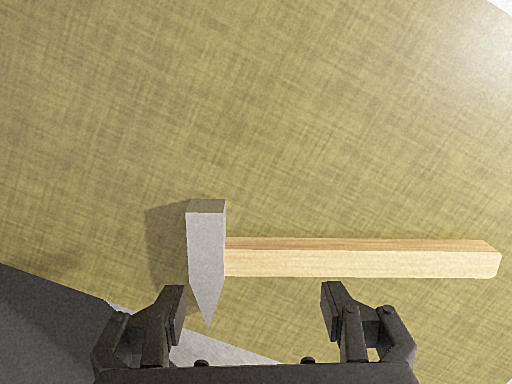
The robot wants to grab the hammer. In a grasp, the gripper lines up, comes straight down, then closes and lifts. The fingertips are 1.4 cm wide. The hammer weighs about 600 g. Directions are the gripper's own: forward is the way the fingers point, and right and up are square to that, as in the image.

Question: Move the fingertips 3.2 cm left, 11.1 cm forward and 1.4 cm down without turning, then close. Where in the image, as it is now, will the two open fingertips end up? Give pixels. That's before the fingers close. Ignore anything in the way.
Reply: [171, 223] and [252, 221]

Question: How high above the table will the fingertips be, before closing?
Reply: 1.2 cm

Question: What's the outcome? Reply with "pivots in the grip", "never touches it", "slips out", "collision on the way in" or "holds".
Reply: holds

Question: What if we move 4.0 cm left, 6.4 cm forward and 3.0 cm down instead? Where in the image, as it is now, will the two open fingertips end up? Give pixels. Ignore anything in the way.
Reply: [148, 274] and [242, 272]

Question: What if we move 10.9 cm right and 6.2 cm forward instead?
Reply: [368, 232] and [466, 230]

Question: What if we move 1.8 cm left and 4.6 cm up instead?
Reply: [135, 209] and [285, 206]

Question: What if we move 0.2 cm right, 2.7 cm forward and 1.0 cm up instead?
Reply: [196, 250] and [315, 247]
